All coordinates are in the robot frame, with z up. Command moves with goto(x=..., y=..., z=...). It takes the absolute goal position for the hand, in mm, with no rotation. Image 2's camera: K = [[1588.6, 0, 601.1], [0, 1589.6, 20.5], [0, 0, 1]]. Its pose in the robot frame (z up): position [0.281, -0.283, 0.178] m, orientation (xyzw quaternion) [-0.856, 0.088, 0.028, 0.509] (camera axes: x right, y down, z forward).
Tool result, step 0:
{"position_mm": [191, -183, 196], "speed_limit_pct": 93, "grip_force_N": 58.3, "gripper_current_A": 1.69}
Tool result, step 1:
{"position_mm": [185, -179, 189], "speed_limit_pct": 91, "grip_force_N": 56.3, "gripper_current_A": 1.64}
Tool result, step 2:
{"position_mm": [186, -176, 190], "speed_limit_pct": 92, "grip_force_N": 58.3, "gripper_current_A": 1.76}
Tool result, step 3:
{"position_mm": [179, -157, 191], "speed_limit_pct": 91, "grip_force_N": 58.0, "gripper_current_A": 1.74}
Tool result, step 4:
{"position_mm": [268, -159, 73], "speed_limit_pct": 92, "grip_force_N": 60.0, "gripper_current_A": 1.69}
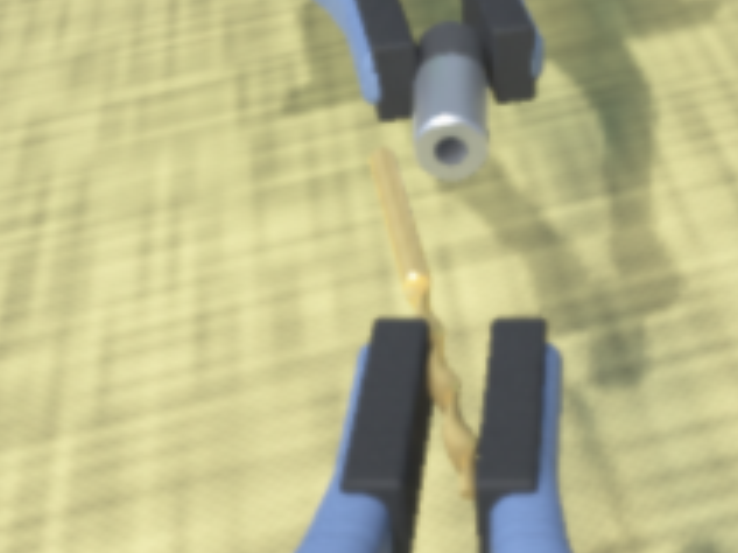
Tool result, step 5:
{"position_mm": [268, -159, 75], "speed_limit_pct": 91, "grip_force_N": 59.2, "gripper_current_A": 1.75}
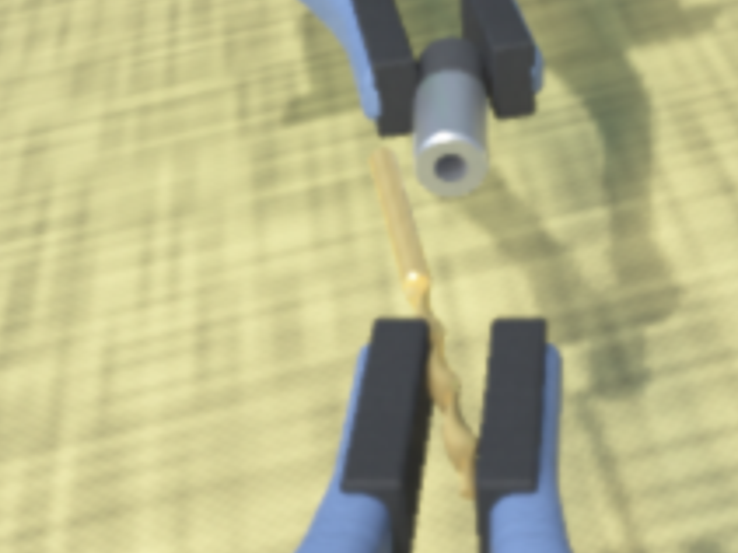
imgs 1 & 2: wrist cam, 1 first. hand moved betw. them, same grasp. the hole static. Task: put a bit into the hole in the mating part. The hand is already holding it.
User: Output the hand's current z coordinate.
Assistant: 75 mm
